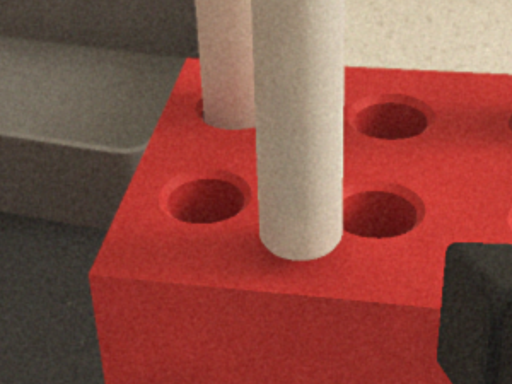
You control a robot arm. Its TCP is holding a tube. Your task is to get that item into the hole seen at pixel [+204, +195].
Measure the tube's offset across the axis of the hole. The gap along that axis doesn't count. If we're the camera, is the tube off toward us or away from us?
toward us
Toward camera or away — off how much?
16.1 mm toward the camera.
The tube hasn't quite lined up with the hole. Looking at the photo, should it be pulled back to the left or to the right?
It should be pulled back to the left.
